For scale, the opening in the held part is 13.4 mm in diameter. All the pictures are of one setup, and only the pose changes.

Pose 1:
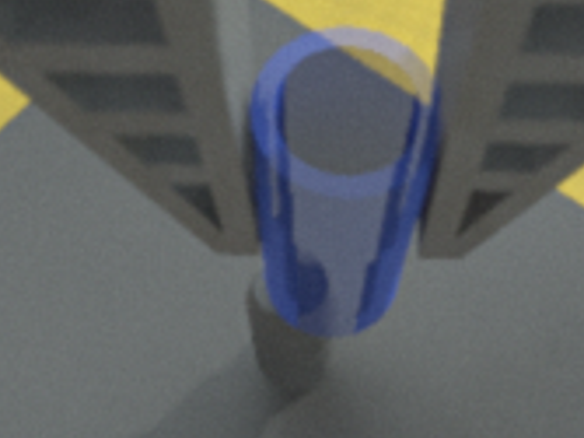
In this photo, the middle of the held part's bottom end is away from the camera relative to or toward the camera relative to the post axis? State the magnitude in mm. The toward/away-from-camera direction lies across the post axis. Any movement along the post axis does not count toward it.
Toward, 0.3 mm

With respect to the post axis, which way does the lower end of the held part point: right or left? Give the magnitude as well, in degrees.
Left, 1.6 degrees

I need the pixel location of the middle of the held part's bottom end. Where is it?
(331, 273)

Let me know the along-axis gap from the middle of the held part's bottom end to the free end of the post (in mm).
3.1 mm

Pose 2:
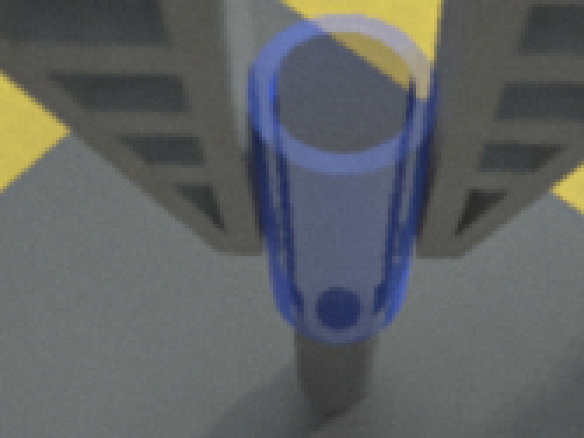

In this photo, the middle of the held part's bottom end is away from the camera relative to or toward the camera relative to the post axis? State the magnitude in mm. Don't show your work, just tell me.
0.0 mm

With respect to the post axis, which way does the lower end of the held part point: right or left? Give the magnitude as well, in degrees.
0.0 degrees

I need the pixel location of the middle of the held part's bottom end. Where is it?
(338, 282)

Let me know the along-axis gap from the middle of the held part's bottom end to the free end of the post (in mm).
9.3 mm

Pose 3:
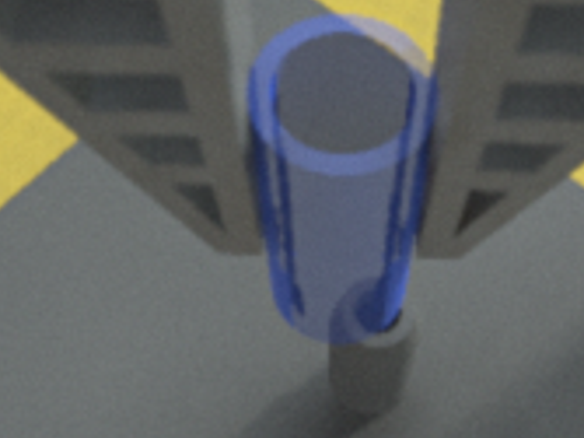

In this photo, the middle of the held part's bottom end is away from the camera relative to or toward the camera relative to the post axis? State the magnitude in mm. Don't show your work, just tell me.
Away, 1.9 mm

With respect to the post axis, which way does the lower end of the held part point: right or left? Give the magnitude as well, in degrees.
Left, 0.1 degrees

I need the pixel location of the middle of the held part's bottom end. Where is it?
(338, 281)

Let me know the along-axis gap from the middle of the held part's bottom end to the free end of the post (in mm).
4.6 mm

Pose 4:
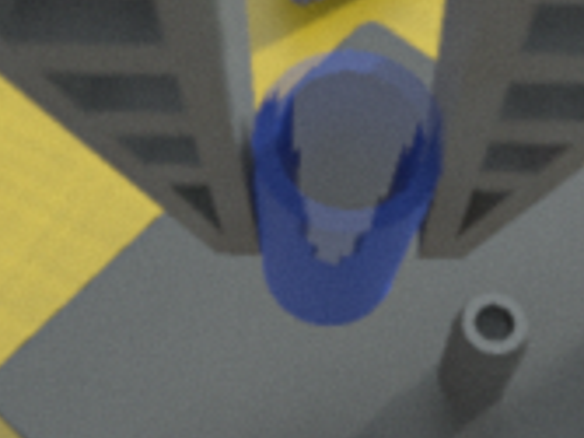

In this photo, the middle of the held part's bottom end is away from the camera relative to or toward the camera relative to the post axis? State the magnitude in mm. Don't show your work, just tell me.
Toward, 8.1 mm

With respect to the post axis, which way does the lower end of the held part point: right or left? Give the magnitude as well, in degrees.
Left, 4.7 degrees

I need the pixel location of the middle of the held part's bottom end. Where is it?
(329, 261)

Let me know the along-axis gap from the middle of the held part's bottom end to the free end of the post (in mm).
28.5 mm

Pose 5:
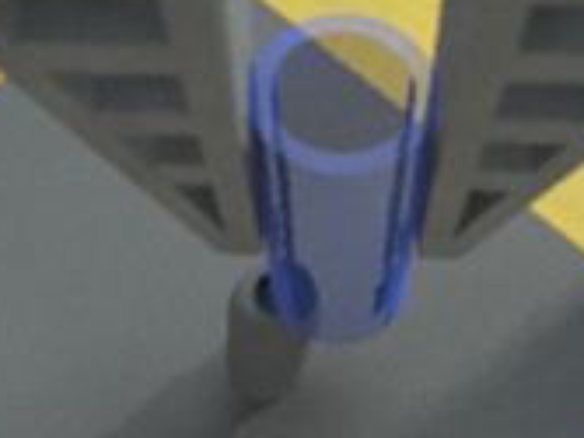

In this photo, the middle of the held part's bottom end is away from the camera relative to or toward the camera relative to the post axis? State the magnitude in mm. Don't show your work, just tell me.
Away, 2.8 mm

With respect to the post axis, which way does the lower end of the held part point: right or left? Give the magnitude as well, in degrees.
Right, 5.9 degrees

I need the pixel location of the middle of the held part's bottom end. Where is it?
(338, 282)

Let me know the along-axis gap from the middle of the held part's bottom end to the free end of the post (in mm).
1.0 mm

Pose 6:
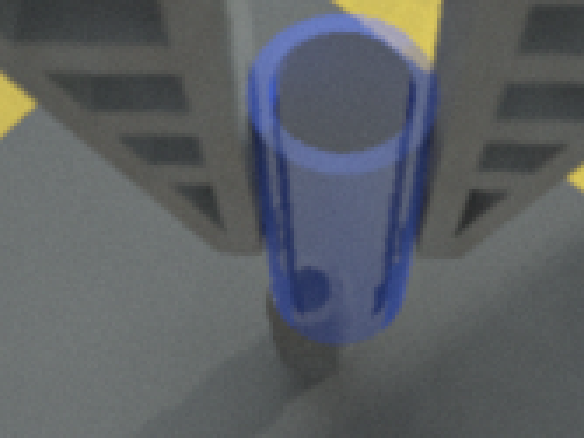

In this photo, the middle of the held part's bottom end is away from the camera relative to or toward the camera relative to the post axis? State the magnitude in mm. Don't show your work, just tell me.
Toward, 2.2 mm

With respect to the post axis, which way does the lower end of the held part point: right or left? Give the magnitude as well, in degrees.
Left, 1.7 degrees

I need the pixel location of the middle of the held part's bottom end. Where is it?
(338, 282)

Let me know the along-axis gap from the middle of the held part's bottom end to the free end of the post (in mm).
8.5 mm

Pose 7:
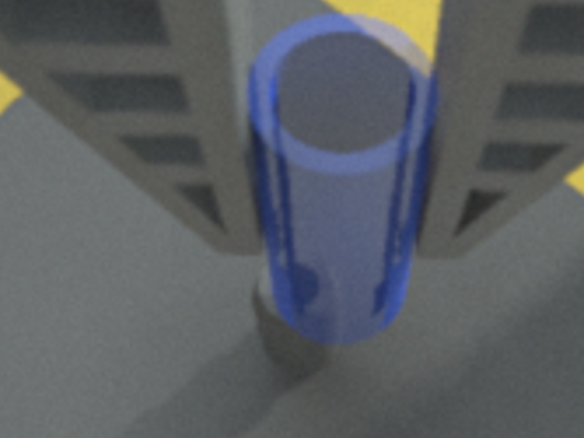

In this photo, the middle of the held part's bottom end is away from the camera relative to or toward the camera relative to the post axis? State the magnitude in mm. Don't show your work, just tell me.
Toward, 1.9 mm

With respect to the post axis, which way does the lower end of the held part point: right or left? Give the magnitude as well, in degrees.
Left, 0.3 degrees

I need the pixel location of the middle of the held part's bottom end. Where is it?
(338, 282)

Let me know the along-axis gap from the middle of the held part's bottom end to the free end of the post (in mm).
6.7 mm

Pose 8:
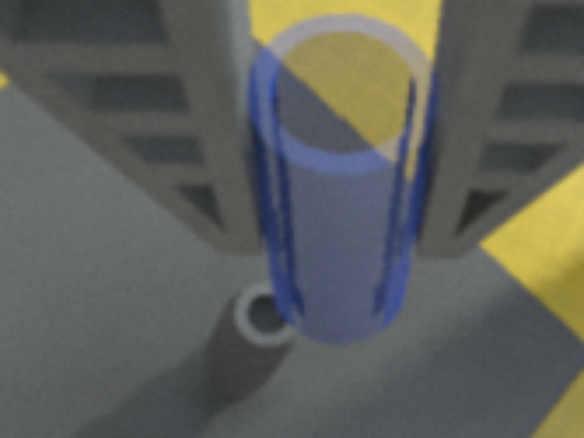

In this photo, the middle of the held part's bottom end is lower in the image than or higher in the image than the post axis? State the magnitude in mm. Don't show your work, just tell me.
Lower, 3.0 mm

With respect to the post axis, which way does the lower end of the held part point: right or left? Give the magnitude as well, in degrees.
Right, 13.4 degrees

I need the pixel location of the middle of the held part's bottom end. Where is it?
(338, 282)

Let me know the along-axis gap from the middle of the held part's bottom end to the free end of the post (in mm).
25.5 mm
